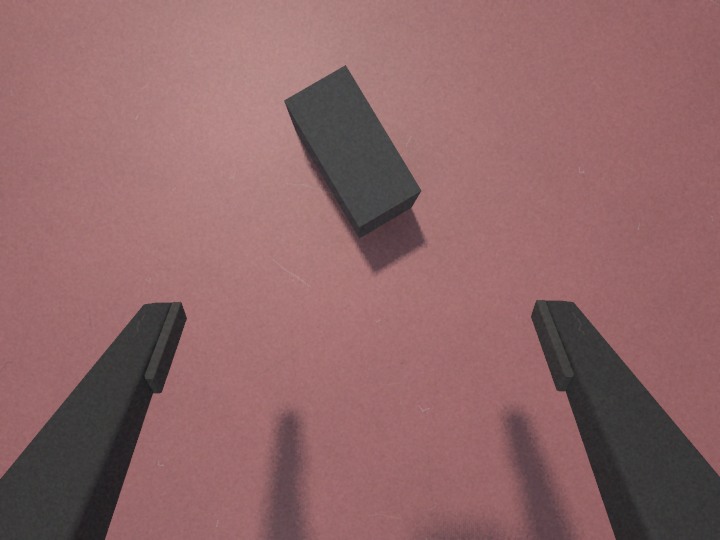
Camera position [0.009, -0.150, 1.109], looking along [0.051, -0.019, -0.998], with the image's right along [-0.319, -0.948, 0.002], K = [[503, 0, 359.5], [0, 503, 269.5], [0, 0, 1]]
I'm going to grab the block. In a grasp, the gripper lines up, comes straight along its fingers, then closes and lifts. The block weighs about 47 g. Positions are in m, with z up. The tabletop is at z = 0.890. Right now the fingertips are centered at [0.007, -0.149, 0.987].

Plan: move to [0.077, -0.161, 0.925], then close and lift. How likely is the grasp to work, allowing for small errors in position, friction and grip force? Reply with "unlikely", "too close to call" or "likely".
too close to call

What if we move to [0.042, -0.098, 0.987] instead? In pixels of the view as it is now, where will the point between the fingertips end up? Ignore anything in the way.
[114, 238]

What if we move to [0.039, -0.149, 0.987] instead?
[317, 184]

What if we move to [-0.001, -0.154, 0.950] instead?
[382, 323]
